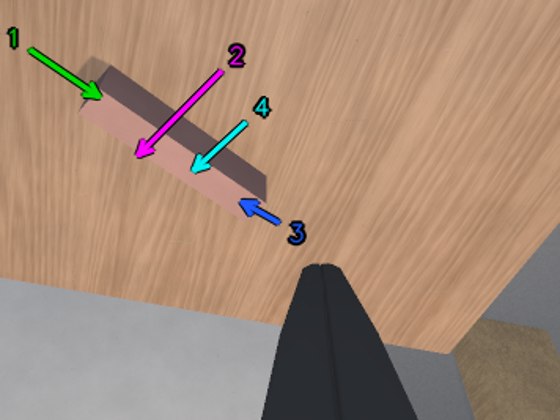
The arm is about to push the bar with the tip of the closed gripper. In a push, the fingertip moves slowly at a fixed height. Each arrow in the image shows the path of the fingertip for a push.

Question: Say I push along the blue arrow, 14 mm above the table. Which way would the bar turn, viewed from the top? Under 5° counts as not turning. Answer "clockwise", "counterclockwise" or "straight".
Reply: straight
